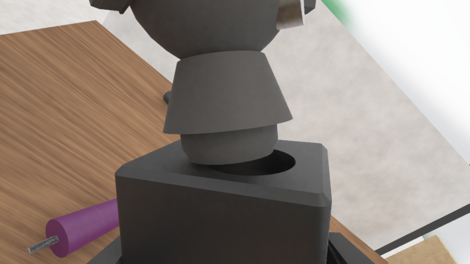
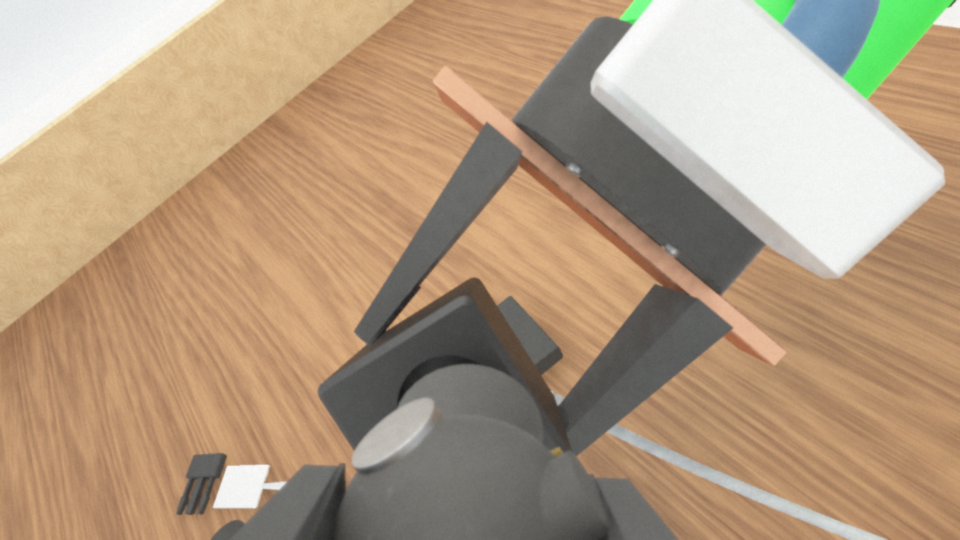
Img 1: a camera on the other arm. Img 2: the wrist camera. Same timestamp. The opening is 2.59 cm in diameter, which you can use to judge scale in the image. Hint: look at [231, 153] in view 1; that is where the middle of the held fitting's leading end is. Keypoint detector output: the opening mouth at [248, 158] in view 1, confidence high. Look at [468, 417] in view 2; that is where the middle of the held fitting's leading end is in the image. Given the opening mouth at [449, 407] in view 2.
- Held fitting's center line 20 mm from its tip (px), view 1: [223, 78]
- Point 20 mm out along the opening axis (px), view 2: [440, 440]
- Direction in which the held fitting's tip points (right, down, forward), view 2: [0.00, -0.22, 0.98]
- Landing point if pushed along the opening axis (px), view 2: [469, 414]
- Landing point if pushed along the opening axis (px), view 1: [231, 160]

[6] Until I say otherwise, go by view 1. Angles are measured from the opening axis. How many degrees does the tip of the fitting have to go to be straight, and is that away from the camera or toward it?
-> 5°, away from the camera

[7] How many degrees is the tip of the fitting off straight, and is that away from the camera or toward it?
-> 5°, toward the camera

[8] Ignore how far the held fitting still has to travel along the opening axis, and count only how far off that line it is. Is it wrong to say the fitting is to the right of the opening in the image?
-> Yes

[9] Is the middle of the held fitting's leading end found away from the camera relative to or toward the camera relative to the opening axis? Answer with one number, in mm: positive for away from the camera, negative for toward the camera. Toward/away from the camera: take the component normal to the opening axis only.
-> -2

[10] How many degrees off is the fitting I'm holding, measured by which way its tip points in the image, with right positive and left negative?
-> 7°

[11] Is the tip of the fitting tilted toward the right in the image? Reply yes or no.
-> yes

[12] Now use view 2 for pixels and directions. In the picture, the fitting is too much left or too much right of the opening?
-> Too much right
